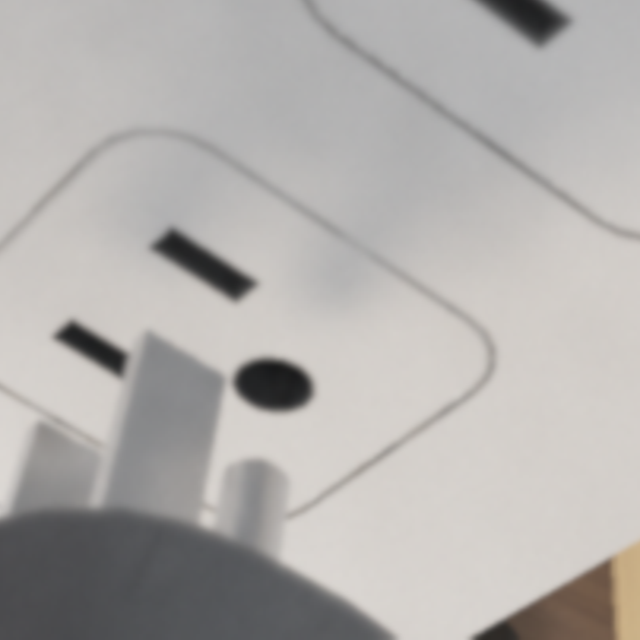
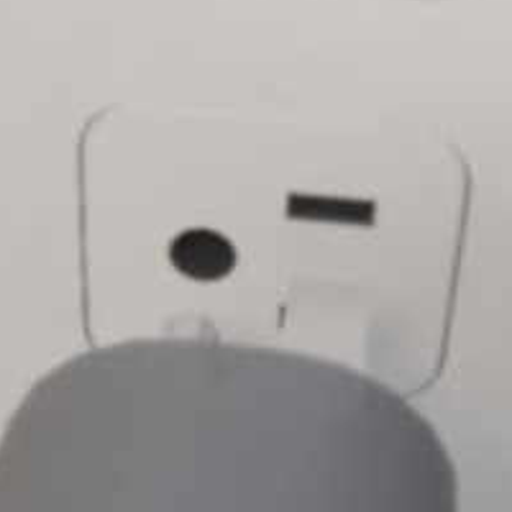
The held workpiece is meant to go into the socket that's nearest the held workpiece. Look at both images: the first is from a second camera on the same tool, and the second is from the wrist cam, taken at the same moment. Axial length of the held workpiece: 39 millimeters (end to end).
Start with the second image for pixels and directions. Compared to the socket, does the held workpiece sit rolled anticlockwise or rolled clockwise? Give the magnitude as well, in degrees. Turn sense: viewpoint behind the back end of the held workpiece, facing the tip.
0°
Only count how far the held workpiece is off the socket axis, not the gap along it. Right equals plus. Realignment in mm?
-1 mm
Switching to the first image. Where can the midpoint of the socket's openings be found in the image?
(209, 346)
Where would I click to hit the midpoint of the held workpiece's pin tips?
(188, 434)
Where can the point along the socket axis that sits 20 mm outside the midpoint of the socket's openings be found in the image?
(151, 618)
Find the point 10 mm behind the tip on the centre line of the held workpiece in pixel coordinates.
(157, 580)
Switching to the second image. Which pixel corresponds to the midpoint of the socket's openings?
(268, 261)
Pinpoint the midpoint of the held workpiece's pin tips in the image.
(262, 337)
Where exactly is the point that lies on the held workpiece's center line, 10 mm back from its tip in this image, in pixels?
(242, 441)
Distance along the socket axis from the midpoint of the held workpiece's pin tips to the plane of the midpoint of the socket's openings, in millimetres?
8 mm
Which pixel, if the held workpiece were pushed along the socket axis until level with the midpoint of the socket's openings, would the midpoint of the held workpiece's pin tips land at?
(274, 267)
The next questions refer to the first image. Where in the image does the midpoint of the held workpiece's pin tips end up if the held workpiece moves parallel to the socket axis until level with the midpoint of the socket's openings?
(209, 338)
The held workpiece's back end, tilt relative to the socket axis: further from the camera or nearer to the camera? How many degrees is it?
further, 1°
